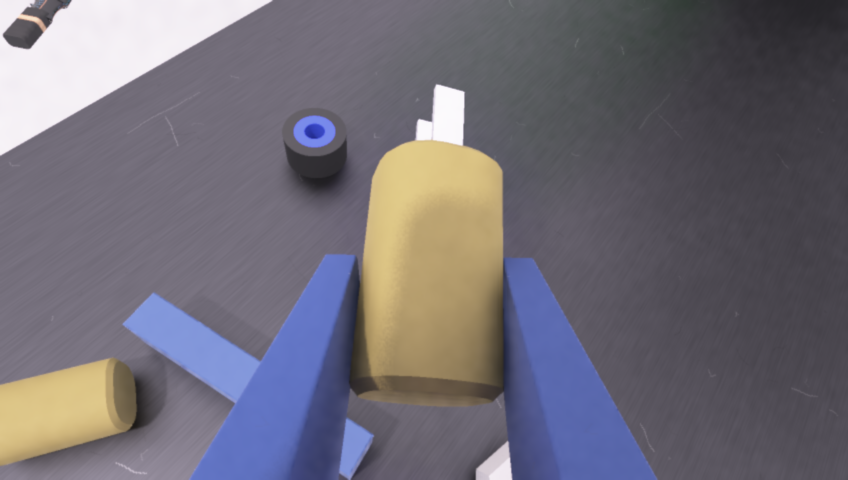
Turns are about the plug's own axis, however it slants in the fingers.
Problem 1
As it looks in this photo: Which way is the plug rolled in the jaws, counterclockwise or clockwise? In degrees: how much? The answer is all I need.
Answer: 18° clockwise
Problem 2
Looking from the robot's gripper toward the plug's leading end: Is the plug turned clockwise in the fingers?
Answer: Yes
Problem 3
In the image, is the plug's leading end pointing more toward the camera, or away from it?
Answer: Away
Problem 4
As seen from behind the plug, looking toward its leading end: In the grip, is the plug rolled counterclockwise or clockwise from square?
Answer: Clockwise
